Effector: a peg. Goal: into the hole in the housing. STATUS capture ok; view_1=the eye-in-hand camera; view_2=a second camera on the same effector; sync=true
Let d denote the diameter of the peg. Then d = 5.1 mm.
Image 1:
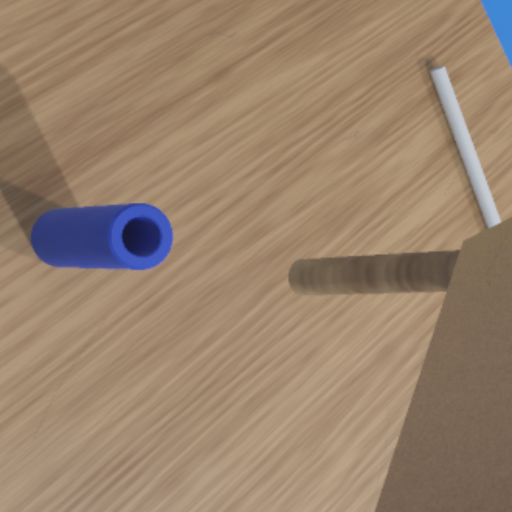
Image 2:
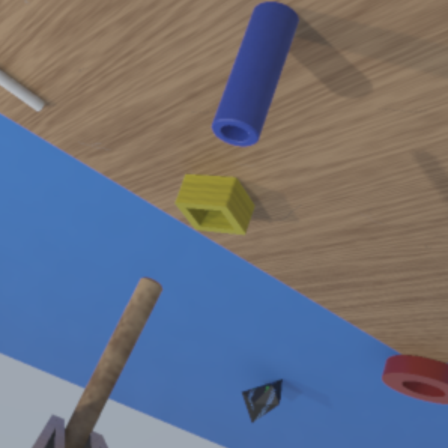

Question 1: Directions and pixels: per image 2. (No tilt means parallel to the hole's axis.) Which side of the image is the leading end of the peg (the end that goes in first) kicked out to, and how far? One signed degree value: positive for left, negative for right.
-7°
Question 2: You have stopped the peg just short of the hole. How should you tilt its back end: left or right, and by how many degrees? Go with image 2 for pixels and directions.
Right, 7°
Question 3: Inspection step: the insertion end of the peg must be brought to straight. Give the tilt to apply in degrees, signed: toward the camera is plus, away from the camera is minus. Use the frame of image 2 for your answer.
-6°
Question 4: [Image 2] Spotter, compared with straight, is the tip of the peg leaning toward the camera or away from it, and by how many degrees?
Toward the camera, 6°
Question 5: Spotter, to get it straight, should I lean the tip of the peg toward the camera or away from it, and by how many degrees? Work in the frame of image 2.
Away from the camera, 6°
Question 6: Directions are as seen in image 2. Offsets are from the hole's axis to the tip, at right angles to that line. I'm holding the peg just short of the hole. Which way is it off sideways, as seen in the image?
Left.
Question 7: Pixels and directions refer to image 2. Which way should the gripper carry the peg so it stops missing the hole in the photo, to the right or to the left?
It should carry it to the right.
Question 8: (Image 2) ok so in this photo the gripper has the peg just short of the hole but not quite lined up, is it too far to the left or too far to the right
too far to the left
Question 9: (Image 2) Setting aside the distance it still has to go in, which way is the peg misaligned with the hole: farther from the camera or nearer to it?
Nearer
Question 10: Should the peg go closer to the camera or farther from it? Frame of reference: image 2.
Farther
